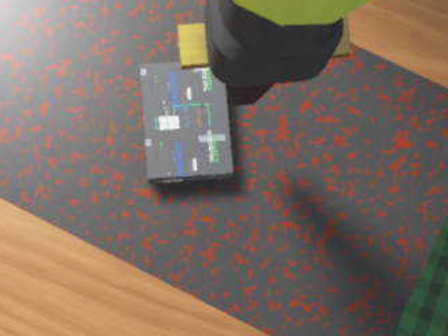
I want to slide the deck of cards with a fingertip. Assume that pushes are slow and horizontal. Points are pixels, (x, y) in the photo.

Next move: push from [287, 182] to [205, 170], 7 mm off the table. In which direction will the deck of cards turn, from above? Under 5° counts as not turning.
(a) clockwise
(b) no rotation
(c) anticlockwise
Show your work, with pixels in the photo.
In the photo, it goes mostly left.
The center of mass is at [185, 121].
The push's line passes below the center of mass.
Pushing left, below the center of mass, turns it clockwise.
Answer: a
